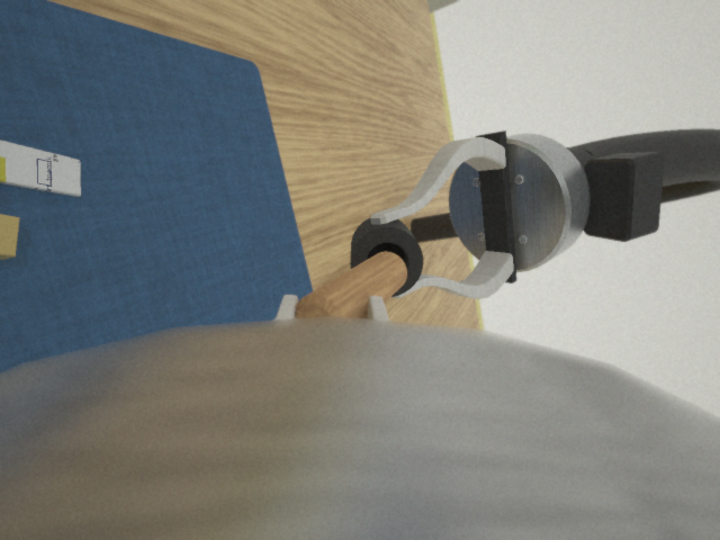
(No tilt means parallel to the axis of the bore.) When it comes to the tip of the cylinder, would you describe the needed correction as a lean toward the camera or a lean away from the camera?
Toward
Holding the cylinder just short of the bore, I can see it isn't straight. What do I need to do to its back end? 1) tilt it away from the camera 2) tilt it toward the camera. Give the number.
1
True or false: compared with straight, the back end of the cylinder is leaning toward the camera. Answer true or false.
true
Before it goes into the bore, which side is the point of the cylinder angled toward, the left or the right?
It's angled toward the right.
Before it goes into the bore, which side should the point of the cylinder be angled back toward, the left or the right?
It should be angled back toward the left.
